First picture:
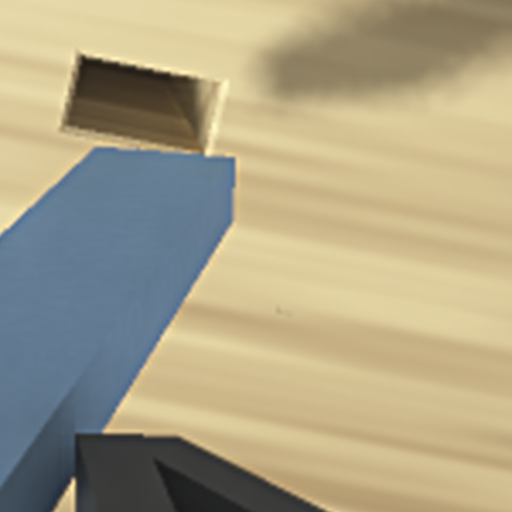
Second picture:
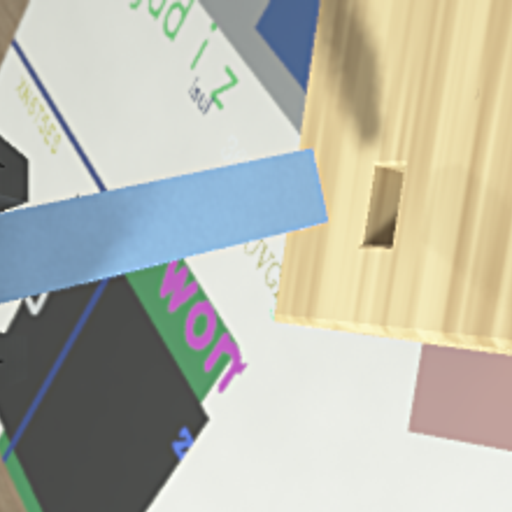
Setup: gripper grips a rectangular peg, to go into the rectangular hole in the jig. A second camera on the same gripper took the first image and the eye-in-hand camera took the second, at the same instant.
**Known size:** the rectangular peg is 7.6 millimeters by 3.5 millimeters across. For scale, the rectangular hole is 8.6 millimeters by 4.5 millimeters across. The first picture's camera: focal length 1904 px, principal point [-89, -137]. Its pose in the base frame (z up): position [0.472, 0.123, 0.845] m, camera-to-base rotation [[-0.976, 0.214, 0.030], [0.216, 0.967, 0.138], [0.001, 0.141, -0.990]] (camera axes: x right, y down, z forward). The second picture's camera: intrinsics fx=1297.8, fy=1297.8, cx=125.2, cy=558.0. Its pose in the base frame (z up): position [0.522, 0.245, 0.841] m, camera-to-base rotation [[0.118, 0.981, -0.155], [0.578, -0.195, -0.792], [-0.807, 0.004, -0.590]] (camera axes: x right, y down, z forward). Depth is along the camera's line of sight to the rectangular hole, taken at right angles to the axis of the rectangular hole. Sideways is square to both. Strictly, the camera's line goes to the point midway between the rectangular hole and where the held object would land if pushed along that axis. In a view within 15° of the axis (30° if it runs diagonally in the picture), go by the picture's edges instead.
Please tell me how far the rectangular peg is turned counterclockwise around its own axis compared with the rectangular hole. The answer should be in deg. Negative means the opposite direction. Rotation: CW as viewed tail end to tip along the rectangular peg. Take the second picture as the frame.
11.5
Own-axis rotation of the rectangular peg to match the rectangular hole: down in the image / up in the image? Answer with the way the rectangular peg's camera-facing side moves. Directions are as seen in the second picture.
Down
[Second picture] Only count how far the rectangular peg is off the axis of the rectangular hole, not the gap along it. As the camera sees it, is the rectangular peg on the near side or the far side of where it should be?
the near side
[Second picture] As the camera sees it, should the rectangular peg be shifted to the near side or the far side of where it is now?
the far side
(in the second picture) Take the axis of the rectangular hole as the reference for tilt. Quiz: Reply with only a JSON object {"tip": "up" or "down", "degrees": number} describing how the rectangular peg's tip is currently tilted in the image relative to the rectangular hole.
{"tip": "up", "degrees": 18.4}
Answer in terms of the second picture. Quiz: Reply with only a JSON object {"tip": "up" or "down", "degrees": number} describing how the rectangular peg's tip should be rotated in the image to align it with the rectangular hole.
{"tip": "down", "degrees": 18.4}
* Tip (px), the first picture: [164, 183]
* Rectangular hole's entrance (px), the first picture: [144, 106]
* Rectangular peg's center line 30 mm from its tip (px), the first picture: [24, 351]
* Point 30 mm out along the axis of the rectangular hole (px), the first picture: [226, 285]
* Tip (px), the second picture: [309, 188]
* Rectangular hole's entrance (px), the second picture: [381, 204]
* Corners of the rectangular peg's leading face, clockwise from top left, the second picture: [291, 155], [312, 147], [328, 221], [307, 227]
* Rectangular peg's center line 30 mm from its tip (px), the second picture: [70, 243]
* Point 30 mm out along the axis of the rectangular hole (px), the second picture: [167, 156]
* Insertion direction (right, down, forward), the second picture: [0.81, 0.00, 0.59]
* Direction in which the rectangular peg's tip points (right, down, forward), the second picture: [0.81, -0.31, 0.49]
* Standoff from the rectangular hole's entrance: 12 mm
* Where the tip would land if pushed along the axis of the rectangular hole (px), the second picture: [388, 206]
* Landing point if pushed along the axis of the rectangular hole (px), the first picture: [138, 122]
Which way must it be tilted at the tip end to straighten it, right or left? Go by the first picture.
left
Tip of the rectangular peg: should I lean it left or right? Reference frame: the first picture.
Left.
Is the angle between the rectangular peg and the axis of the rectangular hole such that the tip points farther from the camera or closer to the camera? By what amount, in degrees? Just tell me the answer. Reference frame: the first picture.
Farther, 11.6°
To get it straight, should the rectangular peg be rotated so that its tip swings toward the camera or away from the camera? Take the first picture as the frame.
Toward the camera
